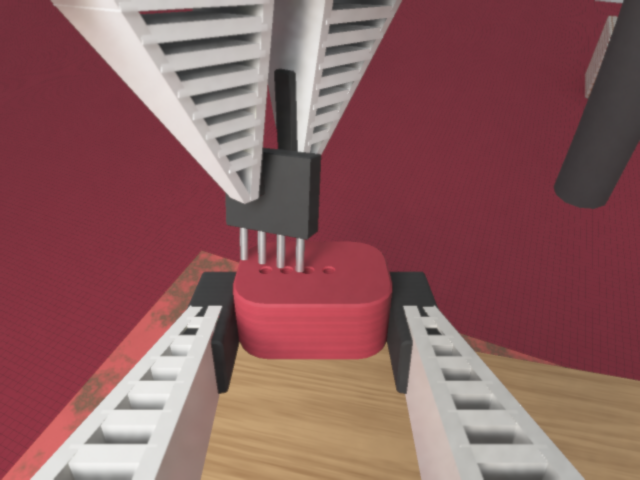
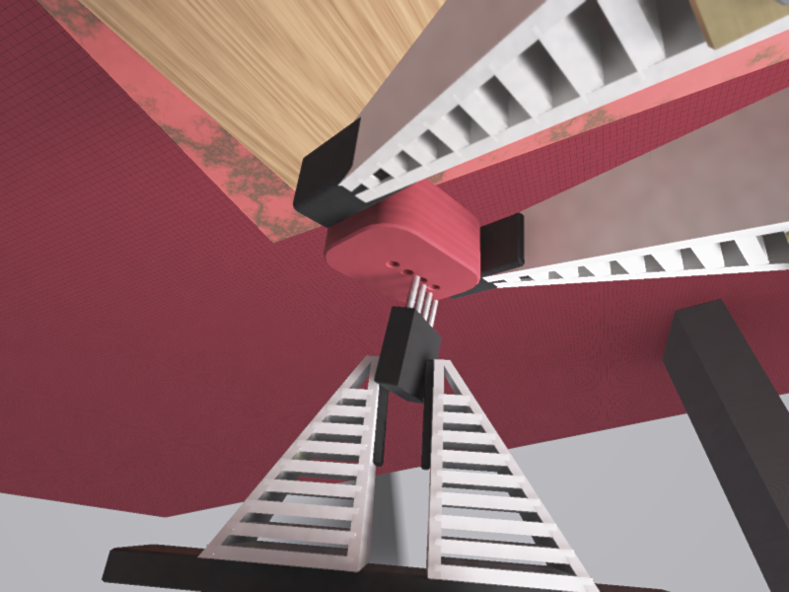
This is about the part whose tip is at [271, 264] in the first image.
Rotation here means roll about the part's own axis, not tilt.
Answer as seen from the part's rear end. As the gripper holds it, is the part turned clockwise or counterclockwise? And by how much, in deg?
counterclockwise, 19 degrees

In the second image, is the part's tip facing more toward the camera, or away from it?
away
